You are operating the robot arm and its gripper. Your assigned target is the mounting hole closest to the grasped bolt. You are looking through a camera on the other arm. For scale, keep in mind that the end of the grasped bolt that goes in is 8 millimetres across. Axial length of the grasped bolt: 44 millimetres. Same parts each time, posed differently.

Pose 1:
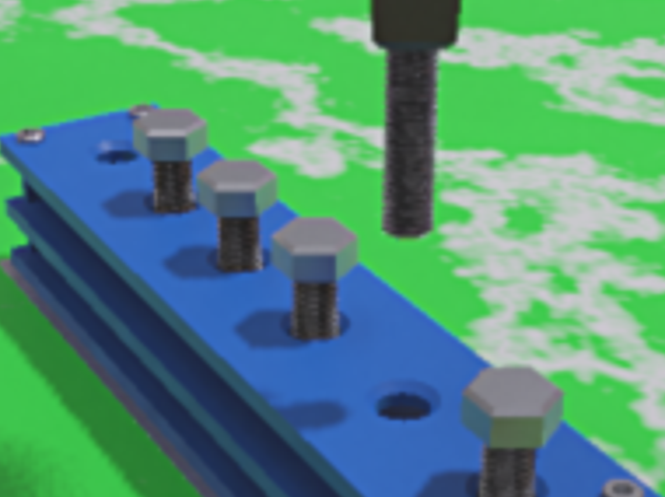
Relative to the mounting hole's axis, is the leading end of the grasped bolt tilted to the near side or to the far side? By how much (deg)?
0°
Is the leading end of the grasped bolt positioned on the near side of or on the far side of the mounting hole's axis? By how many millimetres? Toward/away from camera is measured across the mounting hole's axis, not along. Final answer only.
0.0 mm
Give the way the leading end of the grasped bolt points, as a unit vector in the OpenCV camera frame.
[-0.01, 0.87, 0.49]
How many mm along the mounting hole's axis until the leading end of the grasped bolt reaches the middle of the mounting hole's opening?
29.9 mm

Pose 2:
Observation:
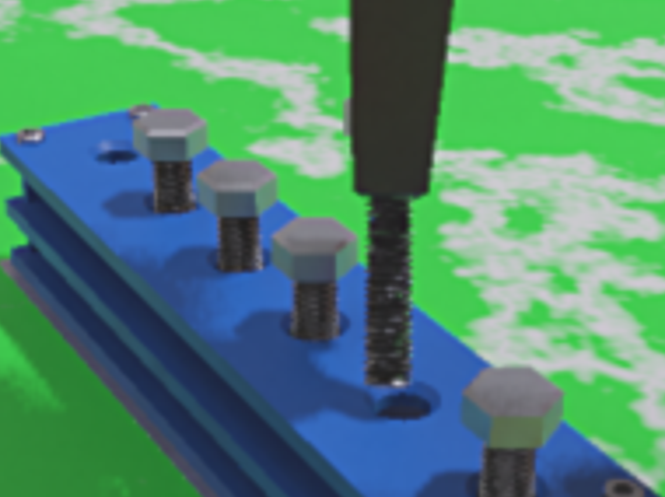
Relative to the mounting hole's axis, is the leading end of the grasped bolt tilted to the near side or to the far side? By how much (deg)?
Near side, 21°
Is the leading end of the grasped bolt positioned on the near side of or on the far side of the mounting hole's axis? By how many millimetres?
Near side, 2.3 mm
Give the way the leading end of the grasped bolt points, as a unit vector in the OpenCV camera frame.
[-0.01, 0.99, 0.14]
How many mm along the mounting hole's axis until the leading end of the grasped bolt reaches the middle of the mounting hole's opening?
4.3 mm

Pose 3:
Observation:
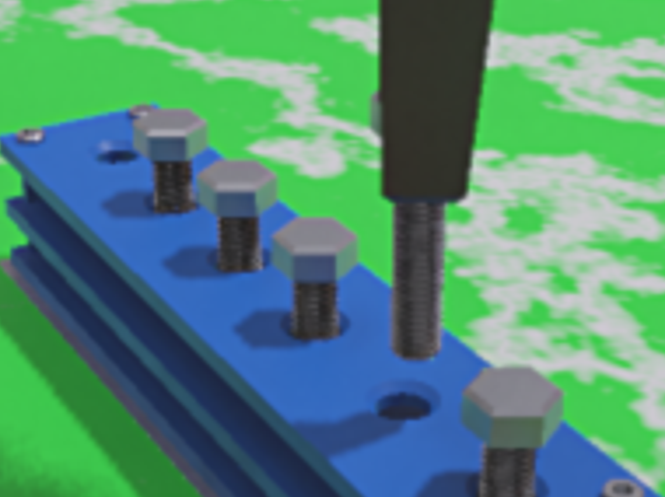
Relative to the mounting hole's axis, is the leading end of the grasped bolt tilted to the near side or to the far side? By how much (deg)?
Far side, 8°
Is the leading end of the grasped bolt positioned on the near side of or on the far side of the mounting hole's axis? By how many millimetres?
Near side, 4.7 mm
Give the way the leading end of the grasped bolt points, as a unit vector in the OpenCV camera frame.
[0.00, 0.79, 0.61]
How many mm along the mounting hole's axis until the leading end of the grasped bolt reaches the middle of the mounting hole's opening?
12.5 mm

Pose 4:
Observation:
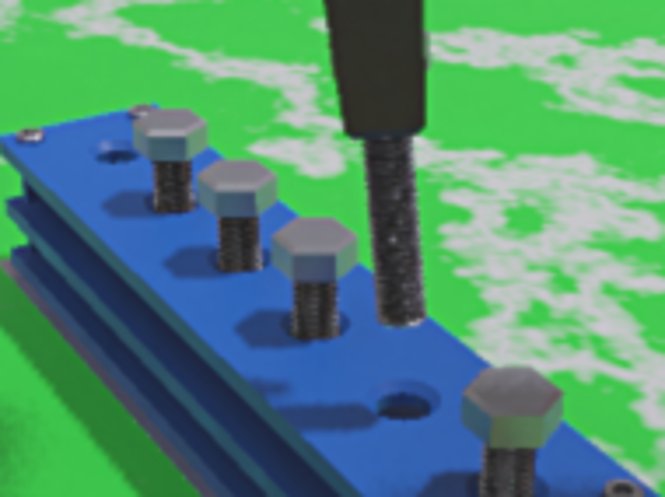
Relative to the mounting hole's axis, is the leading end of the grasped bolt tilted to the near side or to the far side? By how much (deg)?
Near side, 6°
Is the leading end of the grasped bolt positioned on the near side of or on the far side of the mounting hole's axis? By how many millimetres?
Near side, 2.8 mm
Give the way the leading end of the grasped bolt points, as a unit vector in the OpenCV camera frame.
[0.08, 0.91, 0.40]
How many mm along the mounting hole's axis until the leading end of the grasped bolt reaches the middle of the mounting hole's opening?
16.3 mm

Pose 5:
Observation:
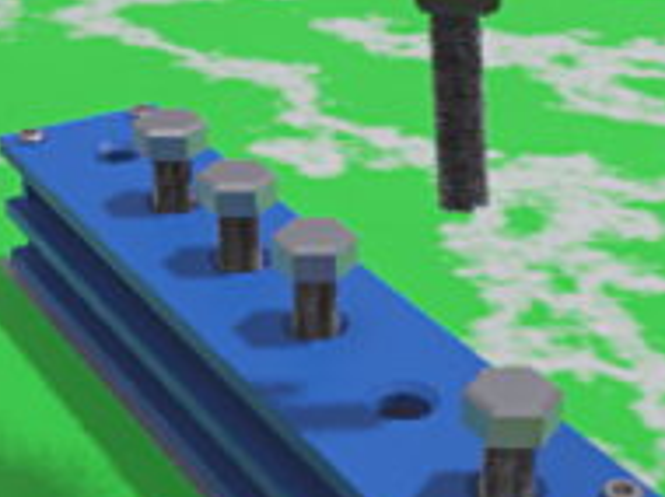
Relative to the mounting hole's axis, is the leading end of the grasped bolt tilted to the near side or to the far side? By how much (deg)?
Near side, 5°
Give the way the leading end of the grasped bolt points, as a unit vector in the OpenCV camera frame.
[0.07, 0.91, 0.42]
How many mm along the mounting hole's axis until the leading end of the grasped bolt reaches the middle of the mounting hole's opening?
34.0 mm

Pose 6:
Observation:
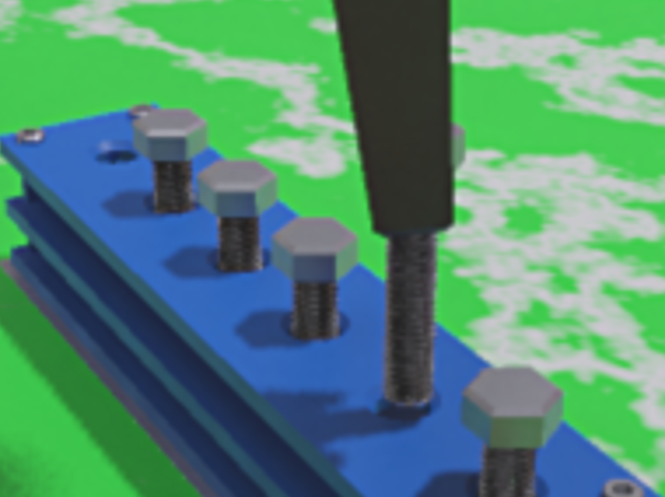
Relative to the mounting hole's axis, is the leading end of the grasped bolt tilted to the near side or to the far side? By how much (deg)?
Near side, 2°
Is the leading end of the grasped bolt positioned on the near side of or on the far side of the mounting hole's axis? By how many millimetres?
Near side, 4.5 mm
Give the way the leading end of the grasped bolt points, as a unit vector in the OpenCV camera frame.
[-0.01, 0.89, 0.46]
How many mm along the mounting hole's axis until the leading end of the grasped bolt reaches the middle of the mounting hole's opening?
3.8 mm
